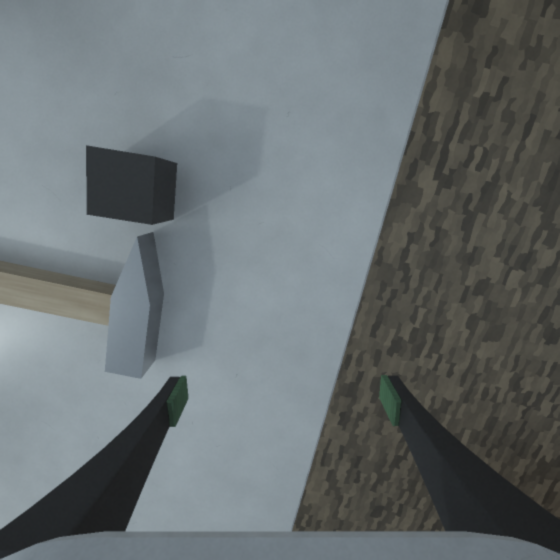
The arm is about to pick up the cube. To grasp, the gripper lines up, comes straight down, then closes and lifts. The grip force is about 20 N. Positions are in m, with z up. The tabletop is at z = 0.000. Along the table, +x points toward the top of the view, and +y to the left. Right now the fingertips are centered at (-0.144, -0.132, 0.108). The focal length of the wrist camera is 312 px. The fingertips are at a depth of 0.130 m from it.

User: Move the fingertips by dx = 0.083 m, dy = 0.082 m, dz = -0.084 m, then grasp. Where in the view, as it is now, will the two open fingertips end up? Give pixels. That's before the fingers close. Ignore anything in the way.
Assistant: (83, 185) and (214, 184)

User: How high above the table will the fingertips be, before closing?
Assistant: 0.024 m

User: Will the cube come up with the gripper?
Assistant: Yes

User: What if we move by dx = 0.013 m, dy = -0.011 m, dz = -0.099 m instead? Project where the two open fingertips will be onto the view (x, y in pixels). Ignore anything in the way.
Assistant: (242, 287) and (355, 287)

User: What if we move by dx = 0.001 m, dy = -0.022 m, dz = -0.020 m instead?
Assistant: (245, 360) and (413, 359)

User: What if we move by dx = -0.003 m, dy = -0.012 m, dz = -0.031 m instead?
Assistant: (229, 355) and (384, 355)

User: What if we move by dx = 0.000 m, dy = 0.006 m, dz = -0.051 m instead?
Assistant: (203, 334) and (342, 333)

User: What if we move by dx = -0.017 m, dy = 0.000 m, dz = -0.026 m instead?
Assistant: (205, 385) and (361, 384)

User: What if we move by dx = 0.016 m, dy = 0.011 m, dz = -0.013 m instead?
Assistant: (168, 337) and (348, 336)

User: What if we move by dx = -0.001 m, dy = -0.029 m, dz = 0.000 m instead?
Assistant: (258, 388) and (450, 387)

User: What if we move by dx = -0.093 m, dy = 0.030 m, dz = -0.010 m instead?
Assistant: (151, 528) and (302, 528)
